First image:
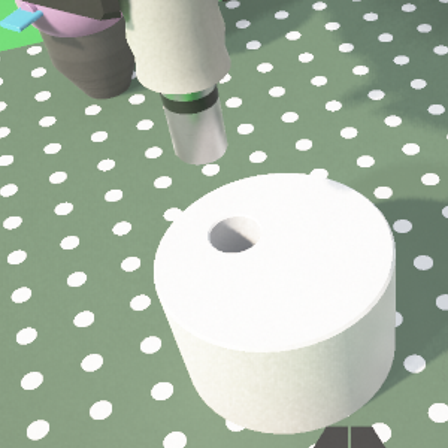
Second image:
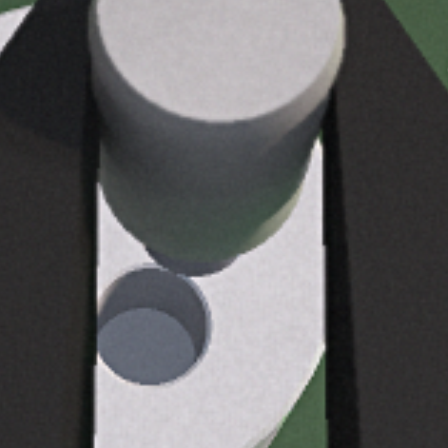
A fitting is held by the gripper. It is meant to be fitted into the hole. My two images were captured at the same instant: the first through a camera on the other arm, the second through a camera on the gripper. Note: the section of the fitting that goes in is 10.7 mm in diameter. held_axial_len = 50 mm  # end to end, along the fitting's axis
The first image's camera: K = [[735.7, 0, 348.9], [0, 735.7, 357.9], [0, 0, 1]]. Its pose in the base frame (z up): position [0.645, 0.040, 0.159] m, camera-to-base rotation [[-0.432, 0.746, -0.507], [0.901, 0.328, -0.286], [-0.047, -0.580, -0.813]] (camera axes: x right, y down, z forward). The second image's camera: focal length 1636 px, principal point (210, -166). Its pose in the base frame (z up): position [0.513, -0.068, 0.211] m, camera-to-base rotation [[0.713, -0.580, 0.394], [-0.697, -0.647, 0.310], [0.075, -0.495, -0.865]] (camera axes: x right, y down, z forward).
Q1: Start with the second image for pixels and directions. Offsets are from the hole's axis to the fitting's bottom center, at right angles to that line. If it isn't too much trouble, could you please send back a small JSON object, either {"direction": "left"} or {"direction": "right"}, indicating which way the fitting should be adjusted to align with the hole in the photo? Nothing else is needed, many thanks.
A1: {"direction": "left"}
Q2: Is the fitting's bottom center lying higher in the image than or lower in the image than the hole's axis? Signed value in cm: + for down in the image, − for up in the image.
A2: -0.31
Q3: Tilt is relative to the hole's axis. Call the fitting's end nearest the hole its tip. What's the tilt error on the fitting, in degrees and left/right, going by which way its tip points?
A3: 2° right
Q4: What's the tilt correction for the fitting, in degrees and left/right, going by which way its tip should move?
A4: 2° left
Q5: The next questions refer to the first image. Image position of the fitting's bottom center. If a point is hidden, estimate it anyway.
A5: (201, 148)
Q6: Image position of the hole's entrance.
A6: (234, 233)
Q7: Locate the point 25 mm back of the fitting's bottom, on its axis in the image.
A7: (176, 31)
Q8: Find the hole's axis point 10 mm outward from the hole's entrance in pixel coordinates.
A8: (227, 201)
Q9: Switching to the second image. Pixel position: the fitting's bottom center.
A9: (194, 219)
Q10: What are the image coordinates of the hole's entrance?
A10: (150, 324)
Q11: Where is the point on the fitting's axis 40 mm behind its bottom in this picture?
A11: (212, 59)
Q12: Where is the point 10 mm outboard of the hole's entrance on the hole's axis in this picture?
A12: (154, 301)
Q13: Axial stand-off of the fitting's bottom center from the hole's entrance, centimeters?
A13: 2.79 cm
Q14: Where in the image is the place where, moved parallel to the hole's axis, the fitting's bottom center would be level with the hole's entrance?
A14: (177, 296)
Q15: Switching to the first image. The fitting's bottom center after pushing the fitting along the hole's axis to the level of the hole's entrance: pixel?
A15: (226, 245)
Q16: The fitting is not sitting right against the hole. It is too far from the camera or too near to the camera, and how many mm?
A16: Too near to the camera, by 3.3 mm.
